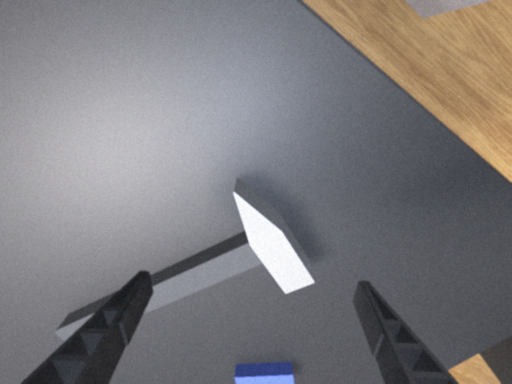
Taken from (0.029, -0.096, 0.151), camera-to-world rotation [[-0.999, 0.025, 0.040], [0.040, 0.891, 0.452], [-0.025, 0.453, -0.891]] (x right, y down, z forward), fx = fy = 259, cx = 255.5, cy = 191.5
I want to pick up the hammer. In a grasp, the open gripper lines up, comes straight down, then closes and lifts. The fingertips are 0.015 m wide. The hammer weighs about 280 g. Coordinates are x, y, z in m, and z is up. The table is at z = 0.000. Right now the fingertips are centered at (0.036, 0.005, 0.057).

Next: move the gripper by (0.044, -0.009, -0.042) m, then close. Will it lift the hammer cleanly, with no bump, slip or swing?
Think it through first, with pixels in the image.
Open fingertips: (106, 222) and (265, 229)
Their height above the table: 0.015 m
Way in: a finger hits the hammer at (267, 226).
Answer: No.

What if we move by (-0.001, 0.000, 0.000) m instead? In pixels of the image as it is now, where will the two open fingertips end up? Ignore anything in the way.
(153, 282) and (357, 291)

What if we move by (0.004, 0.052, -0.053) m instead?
(188, 279) and (319, 285)

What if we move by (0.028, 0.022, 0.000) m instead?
(109, 311) and (297, 320)

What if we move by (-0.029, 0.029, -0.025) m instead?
(222, 284) and (383, 292)

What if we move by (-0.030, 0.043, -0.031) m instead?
(226, 293) and (377, 300)

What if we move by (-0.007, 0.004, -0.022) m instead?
(179, 258) and (354, 266)

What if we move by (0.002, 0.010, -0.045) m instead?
(178, 241) and (328, 248)
